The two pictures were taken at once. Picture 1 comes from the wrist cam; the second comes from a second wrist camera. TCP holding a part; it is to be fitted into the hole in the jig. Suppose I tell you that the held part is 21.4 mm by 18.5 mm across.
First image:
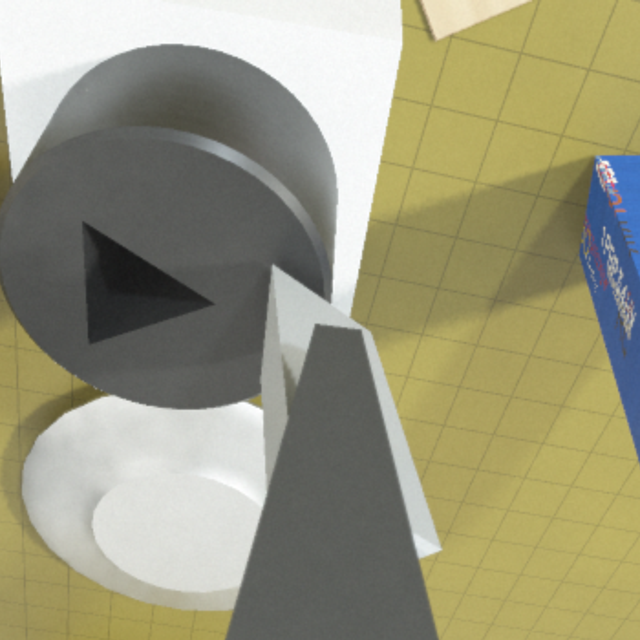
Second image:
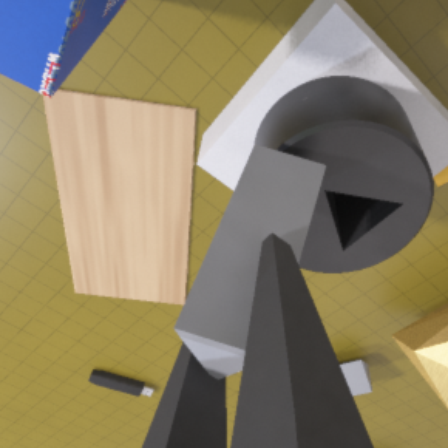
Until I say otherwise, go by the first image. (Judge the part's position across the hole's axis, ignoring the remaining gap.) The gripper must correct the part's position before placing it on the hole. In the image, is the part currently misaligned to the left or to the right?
To the right

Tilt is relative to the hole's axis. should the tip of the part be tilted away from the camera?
no

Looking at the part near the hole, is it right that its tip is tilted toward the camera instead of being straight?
No

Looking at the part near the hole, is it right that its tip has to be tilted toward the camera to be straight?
Yes

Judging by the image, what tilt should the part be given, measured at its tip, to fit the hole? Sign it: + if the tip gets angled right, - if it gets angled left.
3.2°

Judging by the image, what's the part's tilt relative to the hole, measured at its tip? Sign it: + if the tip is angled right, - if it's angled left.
-3.2°
